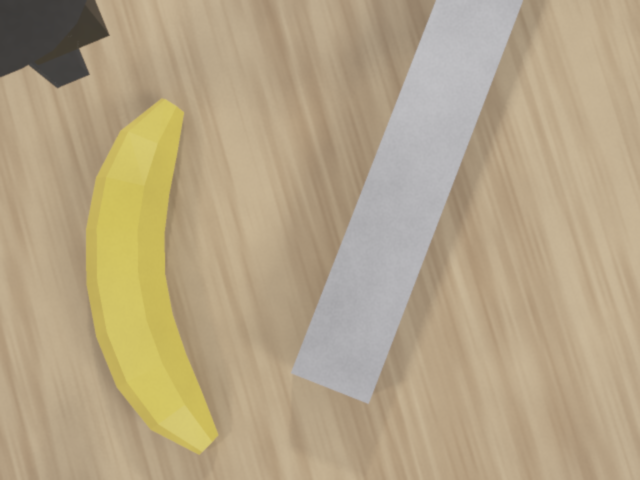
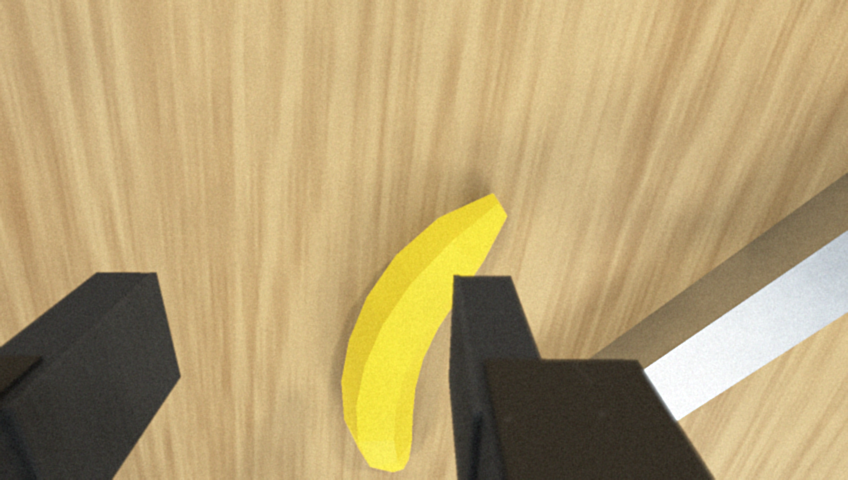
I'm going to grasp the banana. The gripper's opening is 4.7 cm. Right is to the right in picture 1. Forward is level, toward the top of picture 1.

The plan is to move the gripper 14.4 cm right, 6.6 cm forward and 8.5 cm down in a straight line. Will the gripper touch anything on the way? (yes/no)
yes
